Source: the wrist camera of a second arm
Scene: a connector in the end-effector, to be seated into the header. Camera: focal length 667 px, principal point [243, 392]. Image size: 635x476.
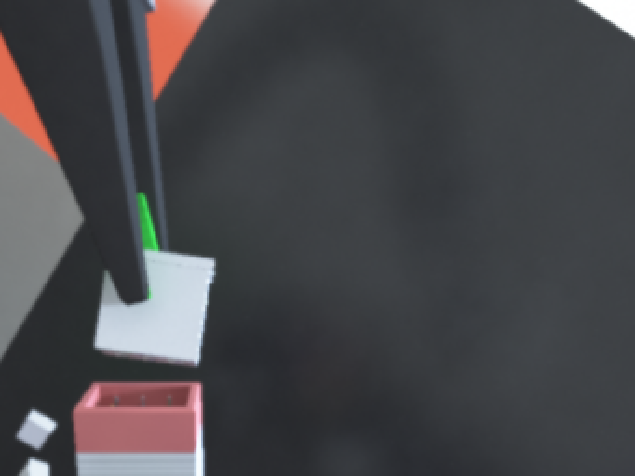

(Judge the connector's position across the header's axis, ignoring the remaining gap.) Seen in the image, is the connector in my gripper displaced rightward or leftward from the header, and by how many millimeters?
Rightward, 2.1 mm
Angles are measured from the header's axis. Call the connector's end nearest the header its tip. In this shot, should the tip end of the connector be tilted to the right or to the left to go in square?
It should be tilted to the right.
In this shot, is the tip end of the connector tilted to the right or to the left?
It's tilted to the left.
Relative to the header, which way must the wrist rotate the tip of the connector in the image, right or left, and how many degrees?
Right, 11 degrees
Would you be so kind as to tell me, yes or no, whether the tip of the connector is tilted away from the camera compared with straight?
No
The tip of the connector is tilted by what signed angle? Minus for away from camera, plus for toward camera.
+19°
